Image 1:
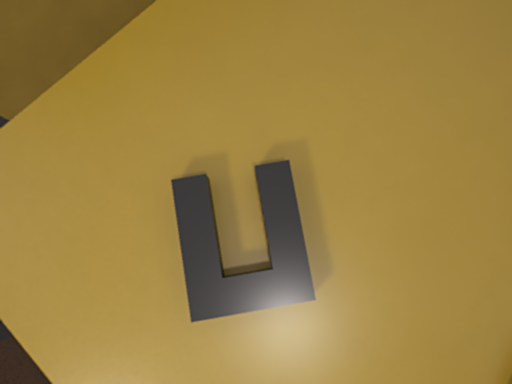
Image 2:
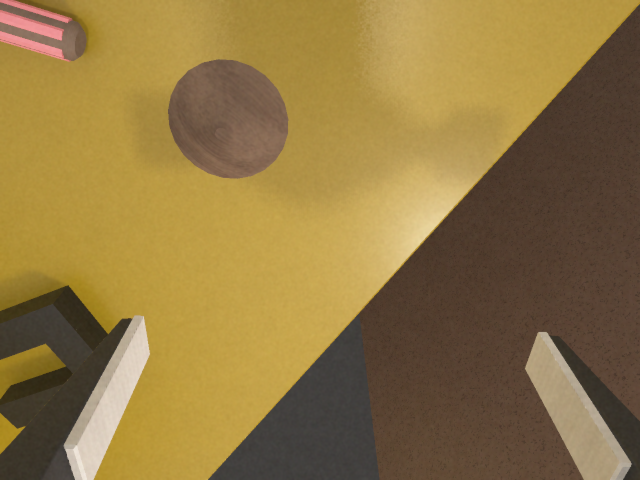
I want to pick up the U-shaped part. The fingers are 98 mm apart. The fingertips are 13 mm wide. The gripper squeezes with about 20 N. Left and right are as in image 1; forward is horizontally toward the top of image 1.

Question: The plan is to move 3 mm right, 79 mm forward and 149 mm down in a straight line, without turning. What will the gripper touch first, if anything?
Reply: Nothing
